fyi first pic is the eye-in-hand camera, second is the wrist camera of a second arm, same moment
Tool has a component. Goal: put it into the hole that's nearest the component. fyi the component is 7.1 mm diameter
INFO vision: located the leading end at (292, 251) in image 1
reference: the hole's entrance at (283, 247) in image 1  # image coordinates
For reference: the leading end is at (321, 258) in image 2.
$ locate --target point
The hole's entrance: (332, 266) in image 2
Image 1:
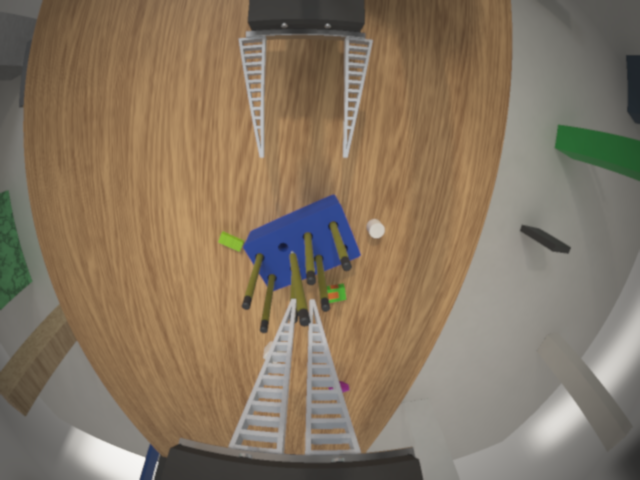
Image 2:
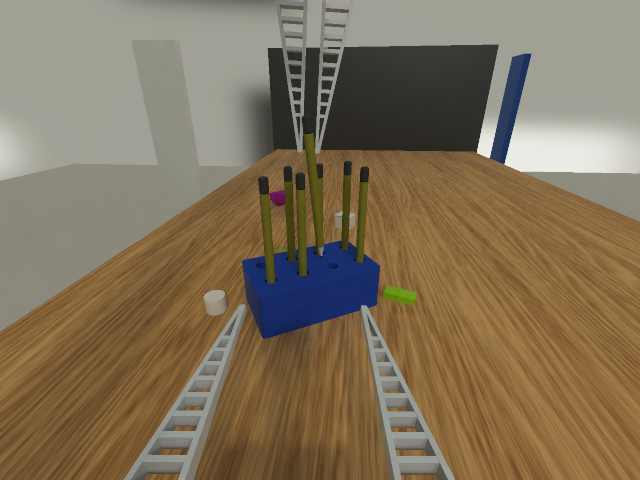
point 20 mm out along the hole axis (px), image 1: (282, 256)
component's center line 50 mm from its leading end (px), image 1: (295, 273)
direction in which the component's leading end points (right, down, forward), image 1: [-0.15, -0.35, 0.92]
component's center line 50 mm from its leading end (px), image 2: (316, 206)
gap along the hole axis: 6.8 mm
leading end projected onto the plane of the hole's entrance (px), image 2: (321, 265)
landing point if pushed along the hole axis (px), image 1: (292, 248)
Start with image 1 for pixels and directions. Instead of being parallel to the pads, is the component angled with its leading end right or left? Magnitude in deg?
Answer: left, 9°
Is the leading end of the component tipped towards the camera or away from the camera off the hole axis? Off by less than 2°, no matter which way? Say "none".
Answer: away
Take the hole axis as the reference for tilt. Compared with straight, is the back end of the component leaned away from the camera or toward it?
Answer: Toward the camera
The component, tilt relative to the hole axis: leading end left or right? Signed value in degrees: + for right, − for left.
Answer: -5
